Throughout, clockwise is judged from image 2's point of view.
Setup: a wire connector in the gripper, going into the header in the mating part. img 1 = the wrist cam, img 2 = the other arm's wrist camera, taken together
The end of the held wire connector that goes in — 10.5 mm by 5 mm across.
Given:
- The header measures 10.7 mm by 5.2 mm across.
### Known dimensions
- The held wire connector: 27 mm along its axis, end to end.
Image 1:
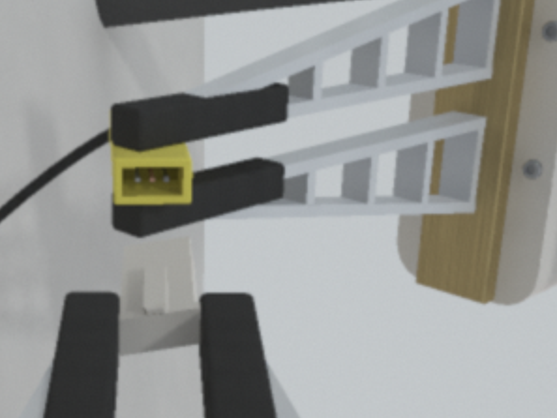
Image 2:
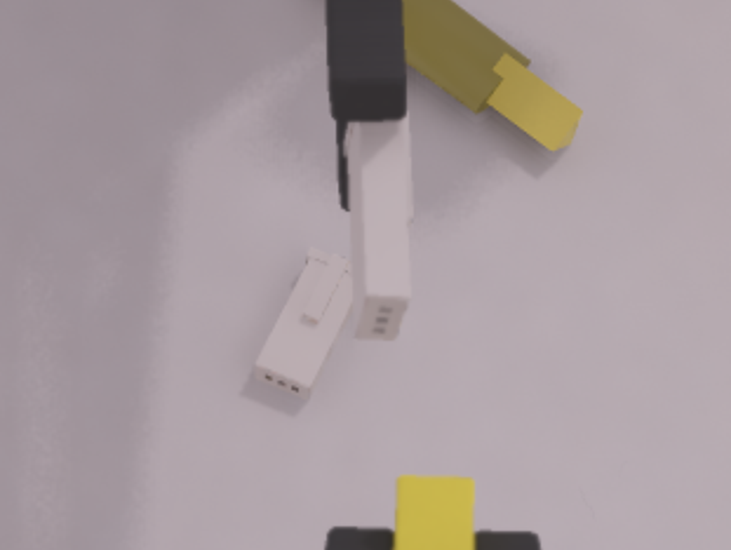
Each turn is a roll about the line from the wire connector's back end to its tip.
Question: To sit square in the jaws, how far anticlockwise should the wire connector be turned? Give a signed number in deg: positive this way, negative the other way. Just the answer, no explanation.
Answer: 10
